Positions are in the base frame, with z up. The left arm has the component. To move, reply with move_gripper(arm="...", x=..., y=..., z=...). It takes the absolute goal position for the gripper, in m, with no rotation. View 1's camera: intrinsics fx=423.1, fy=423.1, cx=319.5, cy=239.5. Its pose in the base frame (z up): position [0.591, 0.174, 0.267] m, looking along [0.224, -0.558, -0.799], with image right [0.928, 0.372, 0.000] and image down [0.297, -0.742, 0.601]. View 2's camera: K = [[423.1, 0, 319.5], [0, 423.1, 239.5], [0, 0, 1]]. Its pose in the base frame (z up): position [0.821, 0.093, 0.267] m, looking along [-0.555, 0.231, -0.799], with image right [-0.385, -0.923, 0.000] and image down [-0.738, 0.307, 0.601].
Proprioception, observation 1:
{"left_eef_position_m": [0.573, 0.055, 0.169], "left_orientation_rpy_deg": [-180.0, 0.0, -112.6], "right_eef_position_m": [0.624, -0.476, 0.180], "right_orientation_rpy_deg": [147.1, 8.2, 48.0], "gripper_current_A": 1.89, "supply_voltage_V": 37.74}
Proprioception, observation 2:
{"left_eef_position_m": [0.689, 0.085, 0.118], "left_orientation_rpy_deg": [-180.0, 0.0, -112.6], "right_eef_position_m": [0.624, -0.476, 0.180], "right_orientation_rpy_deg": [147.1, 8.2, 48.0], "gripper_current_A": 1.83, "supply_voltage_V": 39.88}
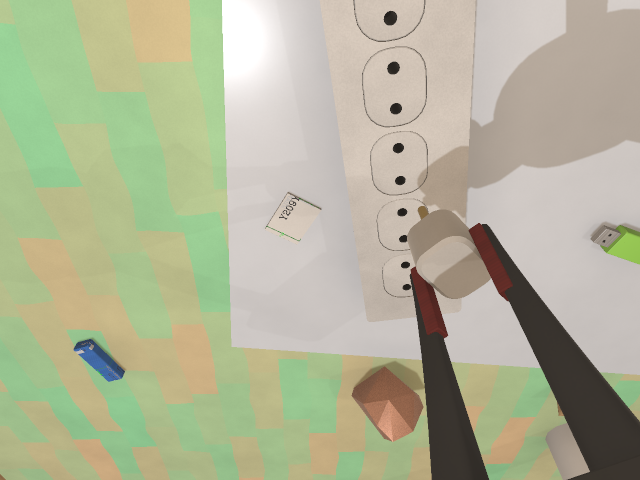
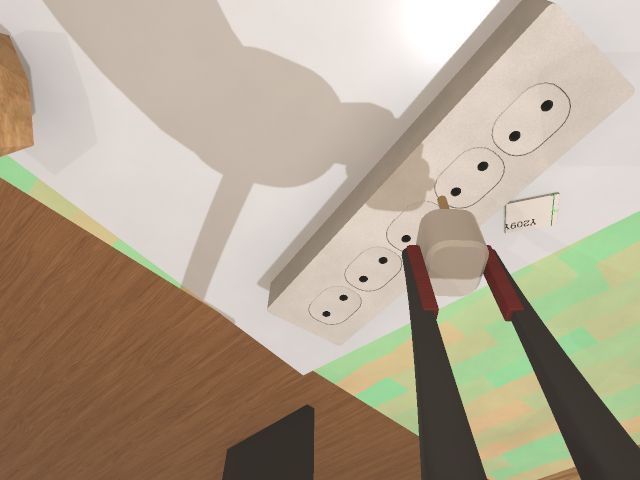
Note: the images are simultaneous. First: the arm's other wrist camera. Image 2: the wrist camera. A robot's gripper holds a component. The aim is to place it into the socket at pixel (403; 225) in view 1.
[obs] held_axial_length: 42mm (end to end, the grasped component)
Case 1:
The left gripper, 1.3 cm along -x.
move_gripper(arm="left", x=0.676, y=0.085, z=0.118)

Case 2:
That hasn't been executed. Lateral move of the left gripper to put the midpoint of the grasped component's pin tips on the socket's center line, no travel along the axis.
move_gripper(arm="left", x=0.688, y=0.063, z=0.118)
